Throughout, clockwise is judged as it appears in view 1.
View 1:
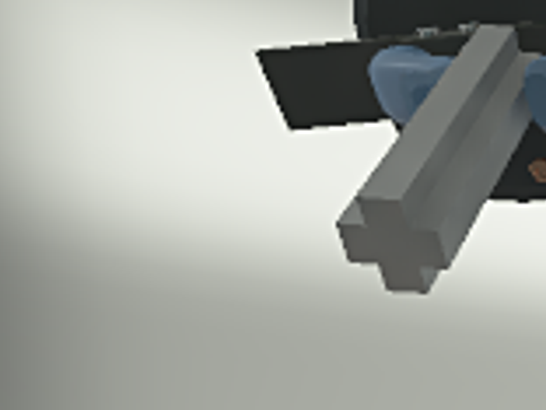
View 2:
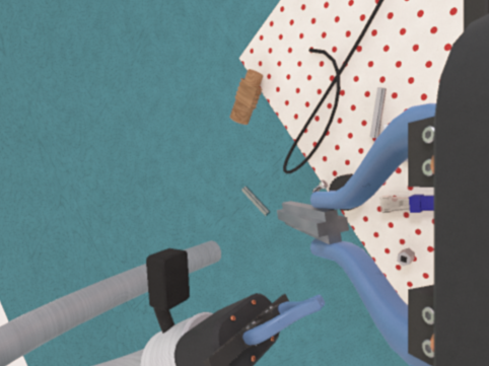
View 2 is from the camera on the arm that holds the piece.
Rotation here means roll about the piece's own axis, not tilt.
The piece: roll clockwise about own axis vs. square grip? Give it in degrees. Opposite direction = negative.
10

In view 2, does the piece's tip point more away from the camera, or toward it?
away

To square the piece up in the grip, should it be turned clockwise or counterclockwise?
counterclockwise
